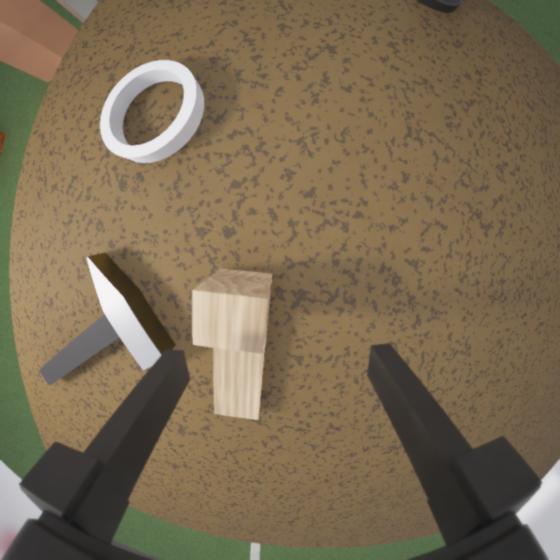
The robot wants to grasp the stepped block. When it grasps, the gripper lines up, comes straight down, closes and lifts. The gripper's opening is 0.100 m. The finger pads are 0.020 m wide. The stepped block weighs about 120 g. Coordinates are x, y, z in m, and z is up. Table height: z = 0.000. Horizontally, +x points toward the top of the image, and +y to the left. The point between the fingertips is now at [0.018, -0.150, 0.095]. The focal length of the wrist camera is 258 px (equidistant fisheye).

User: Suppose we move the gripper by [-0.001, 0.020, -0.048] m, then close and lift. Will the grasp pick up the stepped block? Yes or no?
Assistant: Yes

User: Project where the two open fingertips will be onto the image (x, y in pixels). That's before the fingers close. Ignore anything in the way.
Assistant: [183, 330] and [320, 328]

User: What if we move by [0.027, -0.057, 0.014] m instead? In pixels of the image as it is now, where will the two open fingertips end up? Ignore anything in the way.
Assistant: [292, 334] and [474, 318]

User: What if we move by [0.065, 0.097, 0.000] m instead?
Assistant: [50, 254] and [180, 238]

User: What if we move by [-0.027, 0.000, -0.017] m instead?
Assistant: [202, 385] and [354, 381]
